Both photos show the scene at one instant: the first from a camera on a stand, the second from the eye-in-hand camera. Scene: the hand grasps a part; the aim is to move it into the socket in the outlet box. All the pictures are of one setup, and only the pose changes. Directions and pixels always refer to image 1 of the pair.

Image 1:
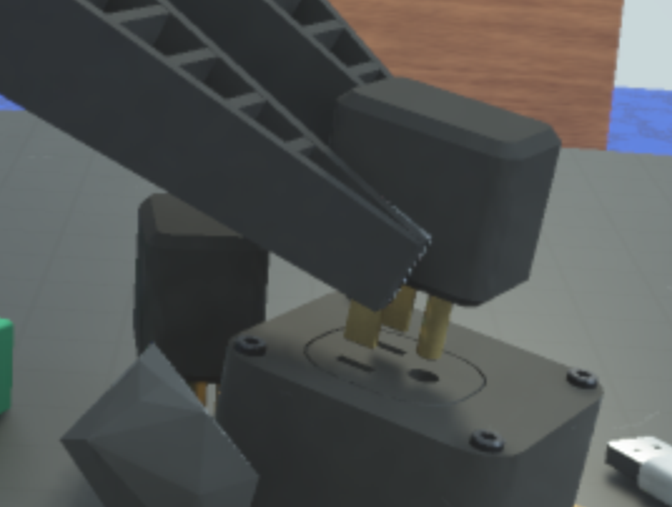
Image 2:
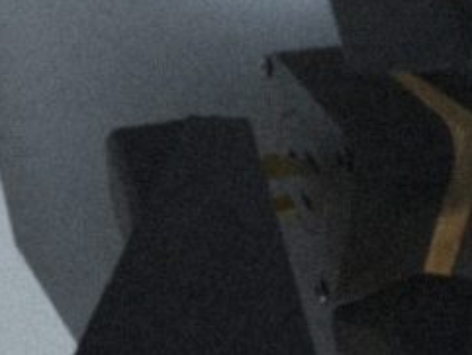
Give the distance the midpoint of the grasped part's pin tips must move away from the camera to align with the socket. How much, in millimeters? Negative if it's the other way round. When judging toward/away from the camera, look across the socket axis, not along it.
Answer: 0
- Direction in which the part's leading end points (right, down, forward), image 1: [-0.18, 0.92, 0.36]
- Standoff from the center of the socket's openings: 4 mm

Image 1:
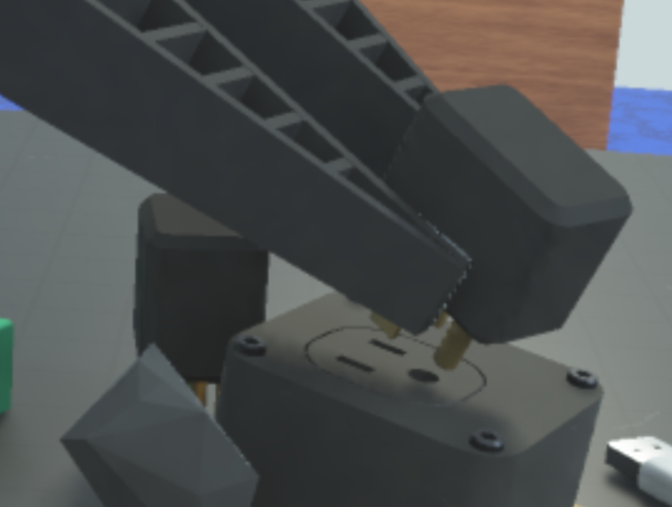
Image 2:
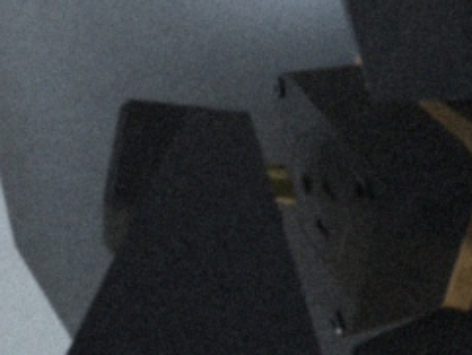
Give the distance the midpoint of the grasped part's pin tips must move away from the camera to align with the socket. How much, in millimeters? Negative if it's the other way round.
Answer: 2
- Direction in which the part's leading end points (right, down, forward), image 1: [-0.38, 0.75, 0.55]
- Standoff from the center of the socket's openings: 6 mm

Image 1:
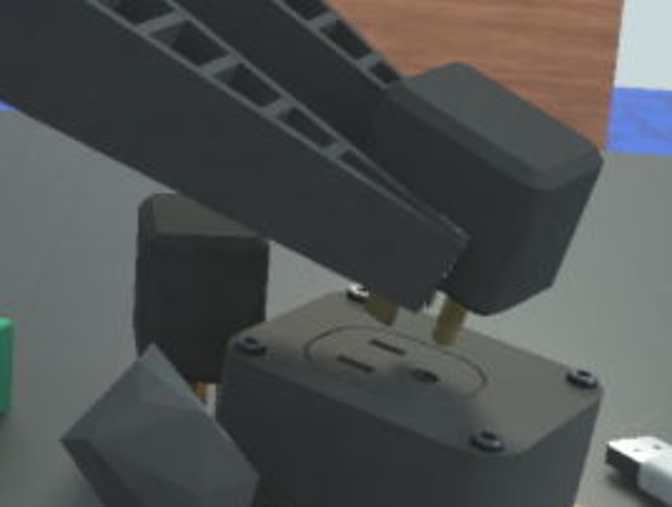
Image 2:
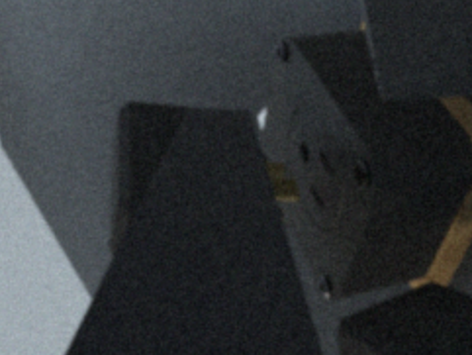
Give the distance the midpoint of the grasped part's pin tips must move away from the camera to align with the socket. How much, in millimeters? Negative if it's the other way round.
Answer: -6
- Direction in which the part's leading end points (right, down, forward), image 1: [-0.27, 0.80, 0.53]
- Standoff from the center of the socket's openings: 7 mm

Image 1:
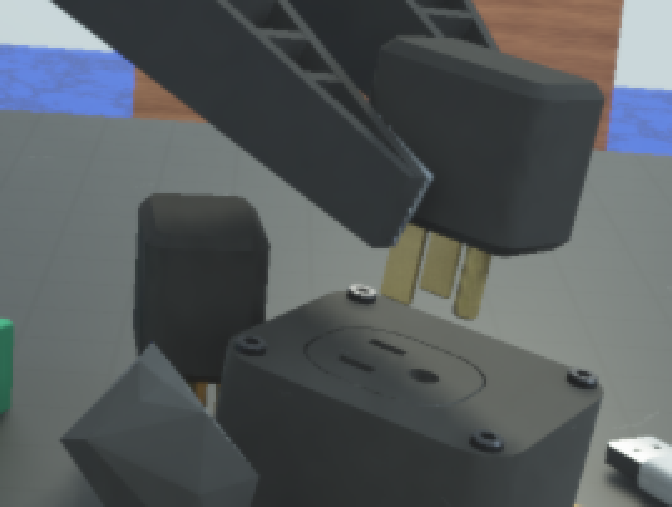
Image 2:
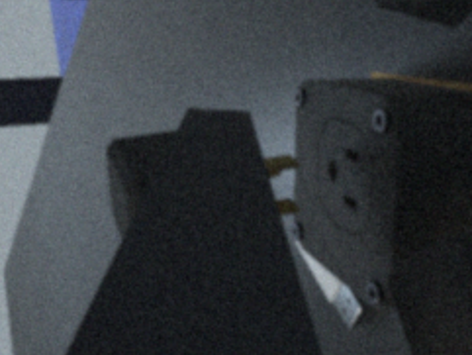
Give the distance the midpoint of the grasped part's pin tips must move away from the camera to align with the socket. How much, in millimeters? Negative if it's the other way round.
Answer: 2
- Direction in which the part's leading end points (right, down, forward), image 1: [-0.20, 0.94, 0.28]
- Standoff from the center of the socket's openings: 14 mm
